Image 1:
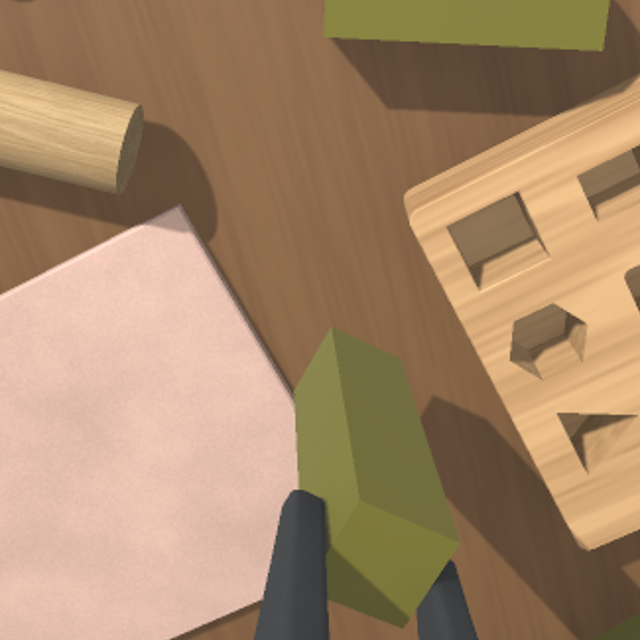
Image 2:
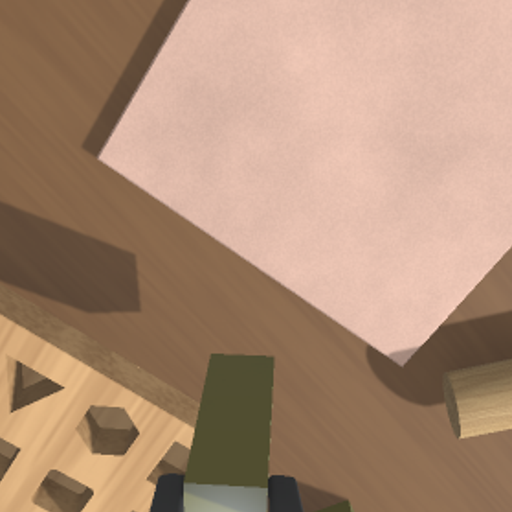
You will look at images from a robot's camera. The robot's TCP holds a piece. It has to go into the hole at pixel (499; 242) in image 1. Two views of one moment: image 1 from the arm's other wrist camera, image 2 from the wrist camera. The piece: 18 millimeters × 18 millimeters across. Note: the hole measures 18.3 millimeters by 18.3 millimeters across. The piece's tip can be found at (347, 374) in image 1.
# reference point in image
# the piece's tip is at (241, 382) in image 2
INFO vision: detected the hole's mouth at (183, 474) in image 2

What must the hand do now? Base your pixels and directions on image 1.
Tilt the piece's back end 4 degrees to the left, pivoting on its tip. Turn it 34 degrees clockwise, as seen from its back end. Move the piece 41.6 mm to the right and 16.6 mm toward the viewer. Then guide it straight in.
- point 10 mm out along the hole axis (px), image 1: (507, 257)
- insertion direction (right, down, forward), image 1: [-0.01, -0.28, 0.96]
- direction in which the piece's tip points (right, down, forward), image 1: [-0.08, -0.28, 0.96]
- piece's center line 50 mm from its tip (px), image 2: (228, 487)
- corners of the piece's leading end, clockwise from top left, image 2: (210, 353), (274, 356), (271, 411), (210, 408)
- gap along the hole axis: 13.3 mm
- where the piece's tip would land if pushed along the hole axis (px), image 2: (241, 362)
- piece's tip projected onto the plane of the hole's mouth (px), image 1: (346, 348)
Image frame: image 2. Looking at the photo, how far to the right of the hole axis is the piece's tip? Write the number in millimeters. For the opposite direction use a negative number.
16.2
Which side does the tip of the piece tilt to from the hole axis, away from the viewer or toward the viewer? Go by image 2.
toward
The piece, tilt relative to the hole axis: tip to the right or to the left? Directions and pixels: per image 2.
right
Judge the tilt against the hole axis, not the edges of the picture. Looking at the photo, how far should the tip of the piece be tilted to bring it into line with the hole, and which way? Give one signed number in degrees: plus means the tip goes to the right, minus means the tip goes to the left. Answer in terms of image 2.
-4°
